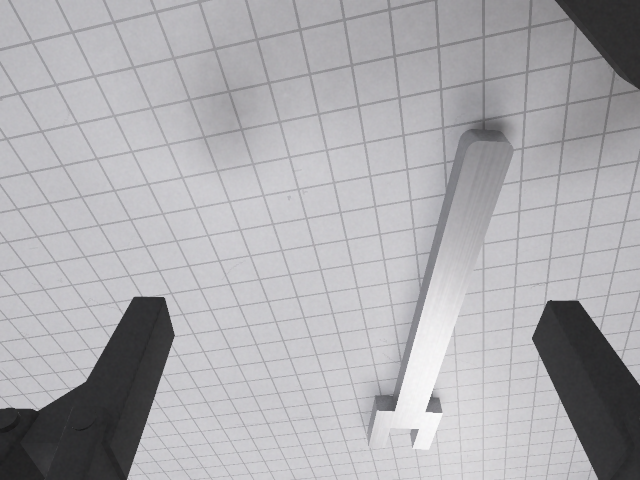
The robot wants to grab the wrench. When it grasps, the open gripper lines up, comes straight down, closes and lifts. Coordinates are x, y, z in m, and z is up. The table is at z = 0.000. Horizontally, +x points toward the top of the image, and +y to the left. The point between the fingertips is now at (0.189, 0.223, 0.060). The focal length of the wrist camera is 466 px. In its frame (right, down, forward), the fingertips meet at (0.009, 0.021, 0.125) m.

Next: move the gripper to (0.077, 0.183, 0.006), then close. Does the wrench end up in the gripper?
Yes
